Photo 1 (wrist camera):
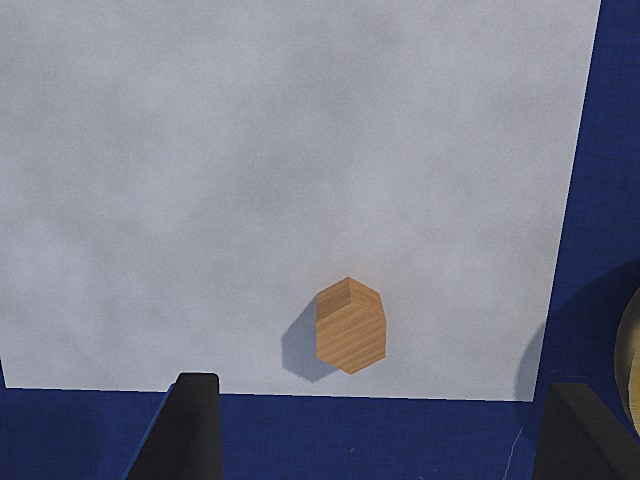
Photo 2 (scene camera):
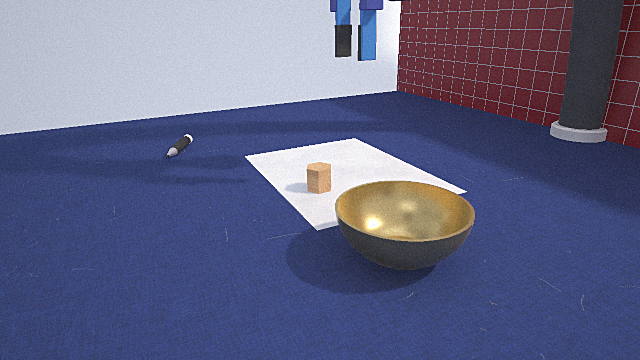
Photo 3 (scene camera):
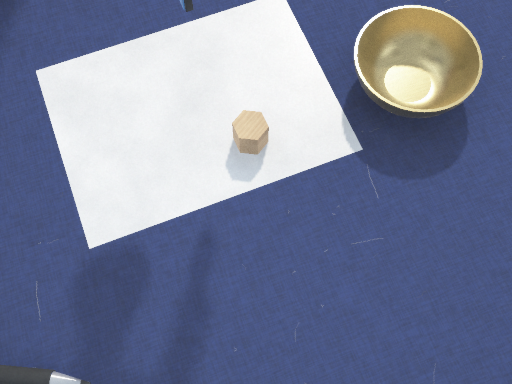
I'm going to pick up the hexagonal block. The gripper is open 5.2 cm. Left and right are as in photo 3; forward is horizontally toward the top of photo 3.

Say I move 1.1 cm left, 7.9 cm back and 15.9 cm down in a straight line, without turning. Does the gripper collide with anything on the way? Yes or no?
Yes
